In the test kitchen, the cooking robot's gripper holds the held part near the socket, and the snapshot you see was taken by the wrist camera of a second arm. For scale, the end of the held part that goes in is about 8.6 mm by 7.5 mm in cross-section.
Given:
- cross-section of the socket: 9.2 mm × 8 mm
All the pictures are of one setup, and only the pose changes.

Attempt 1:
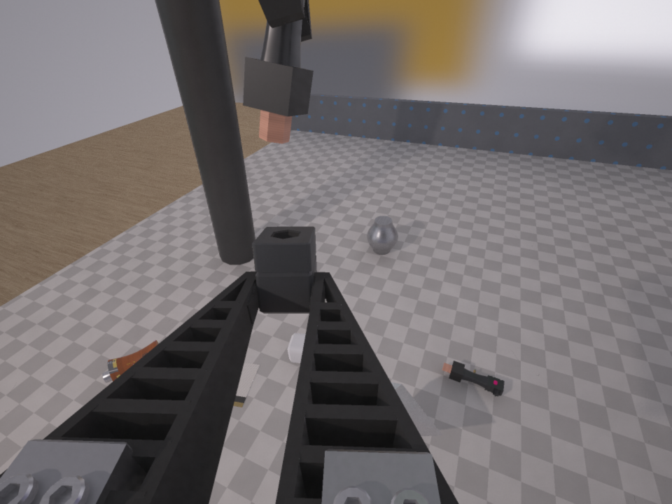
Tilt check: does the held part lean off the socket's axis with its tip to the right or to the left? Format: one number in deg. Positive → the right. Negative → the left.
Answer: -10

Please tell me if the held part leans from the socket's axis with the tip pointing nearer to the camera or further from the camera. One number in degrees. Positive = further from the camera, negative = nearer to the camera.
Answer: 11

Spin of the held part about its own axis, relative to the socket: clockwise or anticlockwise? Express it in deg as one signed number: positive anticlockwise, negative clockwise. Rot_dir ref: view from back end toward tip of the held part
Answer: -16

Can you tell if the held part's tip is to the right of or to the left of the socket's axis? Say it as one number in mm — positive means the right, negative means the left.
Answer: -1.4

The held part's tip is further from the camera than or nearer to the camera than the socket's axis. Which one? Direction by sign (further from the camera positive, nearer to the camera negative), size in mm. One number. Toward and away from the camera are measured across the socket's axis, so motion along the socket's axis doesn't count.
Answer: 0.3
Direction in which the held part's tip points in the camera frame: [-0.18, 0.86, 0.48]
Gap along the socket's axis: 28.2 mm

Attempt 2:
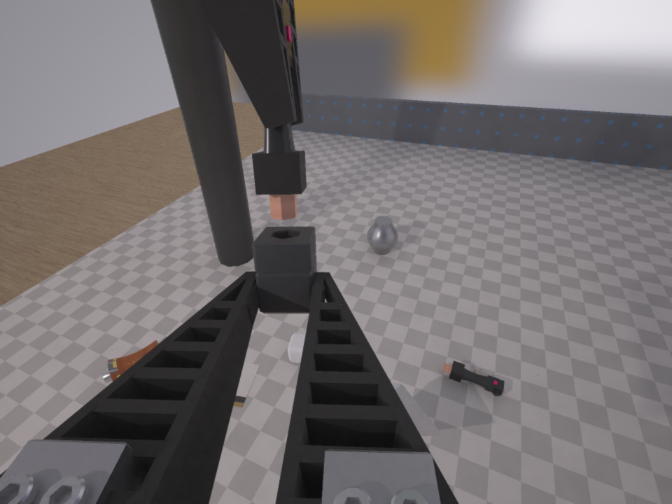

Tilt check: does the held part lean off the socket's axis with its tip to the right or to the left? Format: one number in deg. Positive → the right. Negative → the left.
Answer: 0

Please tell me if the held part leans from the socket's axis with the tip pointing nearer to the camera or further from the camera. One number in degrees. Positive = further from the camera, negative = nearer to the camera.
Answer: 0

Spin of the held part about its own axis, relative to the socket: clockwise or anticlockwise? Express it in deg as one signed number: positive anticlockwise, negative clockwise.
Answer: 0

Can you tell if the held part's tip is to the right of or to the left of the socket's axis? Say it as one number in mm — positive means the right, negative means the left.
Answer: 0.0

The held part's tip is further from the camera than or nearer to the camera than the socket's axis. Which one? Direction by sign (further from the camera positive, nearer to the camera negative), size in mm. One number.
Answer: 0.0
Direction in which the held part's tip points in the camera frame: [0.02, 0.94, 0.34]
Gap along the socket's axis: 5.6 mm

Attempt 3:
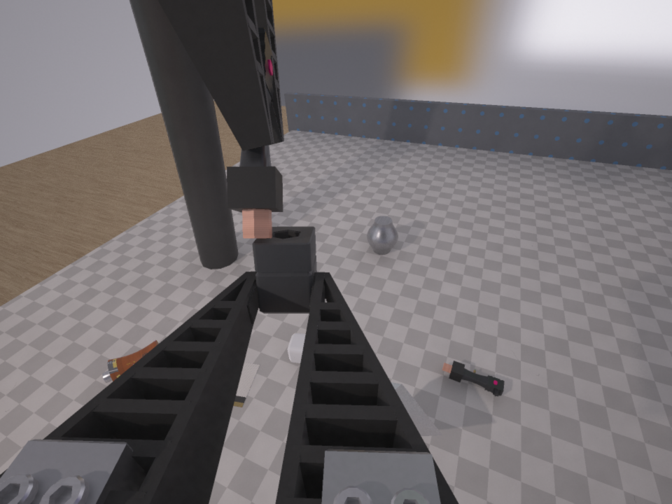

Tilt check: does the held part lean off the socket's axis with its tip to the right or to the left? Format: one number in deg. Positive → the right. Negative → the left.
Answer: -4

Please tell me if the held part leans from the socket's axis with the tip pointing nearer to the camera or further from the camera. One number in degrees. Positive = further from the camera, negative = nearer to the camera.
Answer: -17

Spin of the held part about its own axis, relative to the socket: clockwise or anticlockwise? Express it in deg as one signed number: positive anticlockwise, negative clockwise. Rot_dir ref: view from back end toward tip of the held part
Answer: 3

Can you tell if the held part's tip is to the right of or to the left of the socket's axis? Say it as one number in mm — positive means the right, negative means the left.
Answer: -8.4

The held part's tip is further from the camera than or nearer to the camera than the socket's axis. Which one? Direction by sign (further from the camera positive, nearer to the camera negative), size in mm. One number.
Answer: -6.9
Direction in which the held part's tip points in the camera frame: [0.01, 1.00, 0.04]
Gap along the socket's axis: 1.4 mm

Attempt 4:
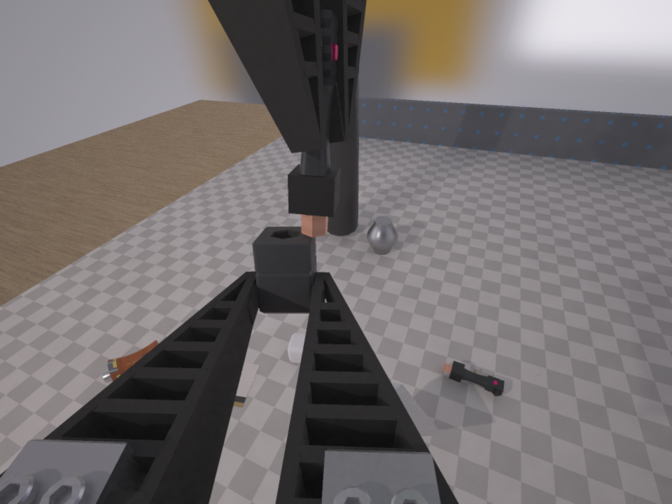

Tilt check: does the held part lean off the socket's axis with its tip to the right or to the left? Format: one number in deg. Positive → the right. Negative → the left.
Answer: -2

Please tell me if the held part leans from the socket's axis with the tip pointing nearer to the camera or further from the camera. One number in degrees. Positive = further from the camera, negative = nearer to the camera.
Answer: 8

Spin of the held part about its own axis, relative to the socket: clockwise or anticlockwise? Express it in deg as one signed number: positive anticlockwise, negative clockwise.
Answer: -6

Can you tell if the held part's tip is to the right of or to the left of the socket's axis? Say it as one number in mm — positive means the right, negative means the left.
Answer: 9.1

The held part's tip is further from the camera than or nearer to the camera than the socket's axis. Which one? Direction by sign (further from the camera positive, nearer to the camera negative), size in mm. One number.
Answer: -1.4
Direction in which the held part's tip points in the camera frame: [-0.04, 0.88, 0.47]
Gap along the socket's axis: 0.7 mm

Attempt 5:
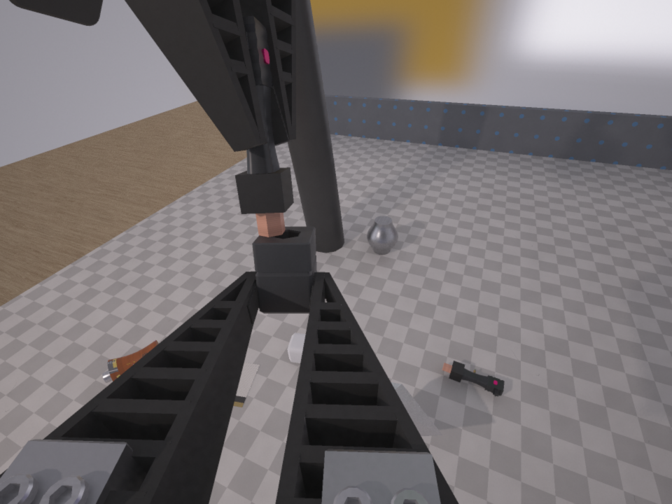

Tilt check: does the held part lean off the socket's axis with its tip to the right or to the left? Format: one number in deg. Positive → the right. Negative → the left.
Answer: 2

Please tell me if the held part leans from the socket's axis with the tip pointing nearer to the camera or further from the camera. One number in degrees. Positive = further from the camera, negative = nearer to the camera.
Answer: 1

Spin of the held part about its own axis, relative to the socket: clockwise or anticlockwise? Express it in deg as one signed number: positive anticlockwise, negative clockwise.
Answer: -3

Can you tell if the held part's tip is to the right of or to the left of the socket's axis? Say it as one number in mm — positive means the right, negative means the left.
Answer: -4.2

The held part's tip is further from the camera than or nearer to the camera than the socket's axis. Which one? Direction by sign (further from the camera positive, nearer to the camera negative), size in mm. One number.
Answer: 1.0
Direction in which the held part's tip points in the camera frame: [0.06, 0.93, 0.36]
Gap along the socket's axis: 0.3 mm

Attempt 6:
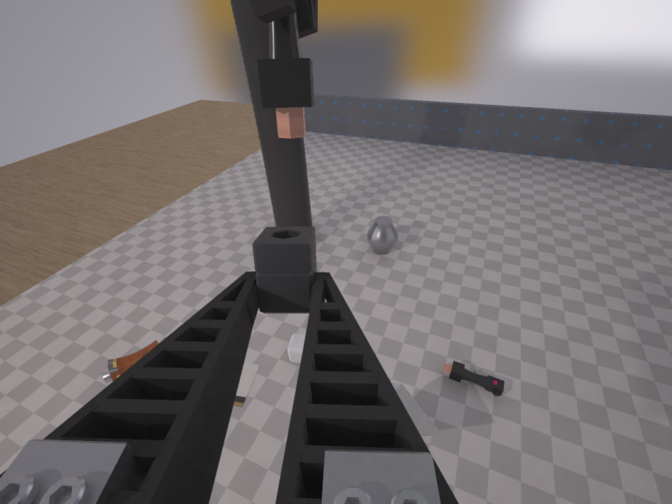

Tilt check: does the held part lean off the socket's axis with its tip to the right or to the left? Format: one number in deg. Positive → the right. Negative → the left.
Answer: 1

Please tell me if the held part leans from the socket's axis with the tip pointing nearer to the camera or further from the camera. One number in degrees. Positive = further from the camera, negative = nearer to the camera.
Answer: 7

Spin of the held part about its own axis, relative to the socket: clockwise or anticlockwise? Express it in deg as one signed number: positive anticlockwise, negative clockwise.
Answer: 2

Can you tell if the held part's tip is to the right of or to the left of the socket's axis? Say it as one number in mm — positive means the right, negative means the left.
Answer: 3.8

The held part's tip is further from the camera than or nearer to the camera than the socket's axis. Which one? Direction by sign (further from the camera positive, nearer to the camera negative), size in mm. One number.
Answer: 1.5
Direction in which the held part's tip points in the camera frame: [0.02, 0.89, 0.45]
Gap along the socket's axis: 29.0 mm

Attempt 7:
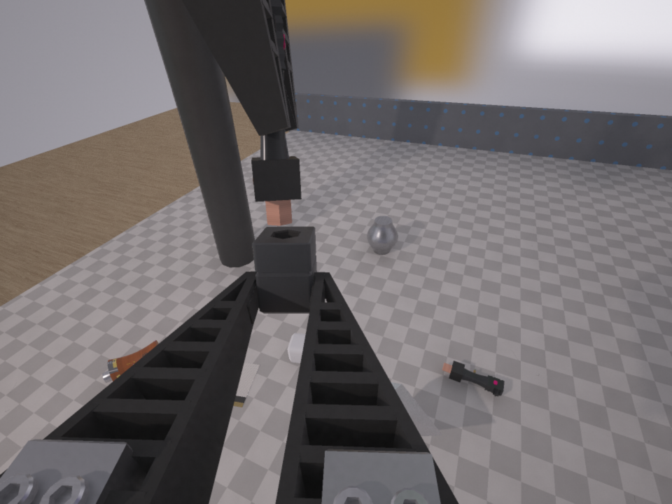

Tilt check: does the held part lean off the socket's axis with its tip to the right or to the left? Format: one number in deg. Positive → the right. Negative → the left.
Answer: 0

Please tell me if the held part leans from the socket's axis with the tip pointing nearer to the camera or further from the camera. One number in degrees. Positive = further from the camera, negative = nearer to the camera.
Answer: 0

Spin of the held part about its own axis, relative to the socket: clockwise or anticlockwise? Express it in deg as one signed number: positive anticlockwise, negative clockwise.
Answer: 14

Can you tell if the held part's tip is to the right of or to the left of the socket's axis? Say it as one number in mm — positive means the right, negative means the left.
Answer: -1.7

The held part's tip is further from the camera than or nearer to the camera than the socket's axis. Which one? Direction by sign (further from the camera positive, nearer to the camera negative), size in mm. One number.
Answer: -0.2
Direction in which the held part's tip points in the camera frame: [0.02, 0.94, 0.34]
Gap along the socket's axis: 3.9 mm

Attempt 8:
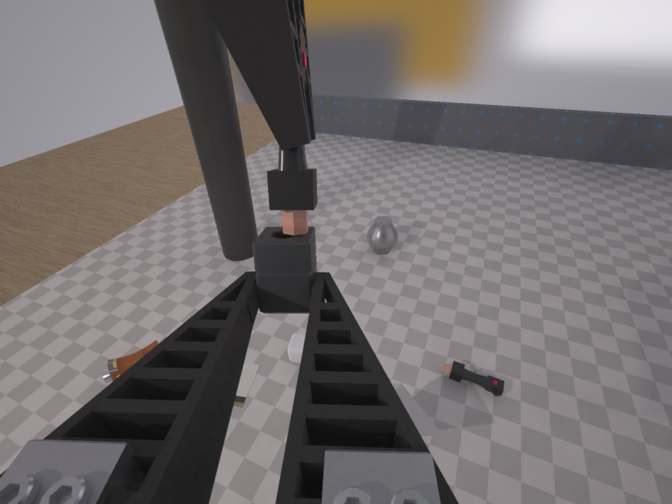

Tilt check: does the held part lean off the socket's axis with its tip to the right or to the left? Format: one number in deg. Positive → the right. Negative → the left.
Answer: -1

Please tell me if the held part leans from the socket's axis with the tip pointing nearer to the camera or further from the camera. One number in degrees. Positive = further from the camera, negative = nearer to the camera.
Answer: -3

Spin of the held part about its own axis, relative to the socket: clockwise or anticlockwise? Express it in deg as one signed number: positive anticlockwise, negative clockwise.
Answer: 0

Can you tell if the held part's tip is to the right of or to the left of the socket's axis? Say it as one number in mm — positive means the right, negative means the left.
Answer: 3.2

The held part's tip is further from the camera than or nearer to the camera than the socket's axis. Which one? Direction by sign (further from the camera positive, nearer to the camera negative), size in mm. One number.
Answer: 0.4
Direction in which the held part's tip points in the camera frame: [0.01, 0.96, 0.29]
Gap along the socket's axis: 0.4 mm
